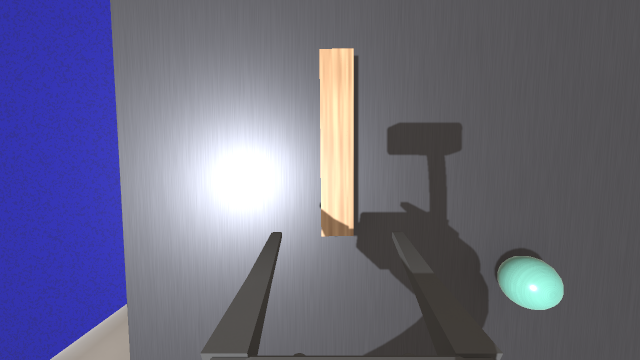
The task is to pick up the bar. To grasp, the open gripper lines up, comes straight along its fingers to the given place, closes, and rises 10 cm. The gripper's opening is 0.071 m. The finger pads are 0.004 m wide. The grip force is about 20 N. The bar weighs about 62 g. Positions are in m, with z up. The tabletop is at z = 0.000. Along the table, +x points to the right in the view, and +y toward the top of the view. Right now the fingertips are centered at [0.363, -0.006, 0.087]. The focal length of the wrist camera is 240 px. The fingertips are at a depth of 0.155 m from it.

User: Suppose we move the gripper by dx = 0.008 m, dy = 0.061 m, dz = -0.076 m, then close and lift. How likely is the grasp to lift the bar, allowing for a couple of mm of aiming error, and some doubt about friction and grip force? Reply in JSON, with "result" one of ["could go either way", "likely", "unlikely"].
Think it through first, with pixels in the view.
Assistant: Open fingertips: [303, 146] and [378, 146]
Their height above the table: 0.012 m
Way in: clear.
The fingers overlap it by 0.010 m from their tips.
Width at the pads: 0.029 m
Once gripped, the pads press on it head-on.
Weight: about 62 g
Center of mass: [336, 145]
The pads can hold that.
Answer: {"result": "likely"}
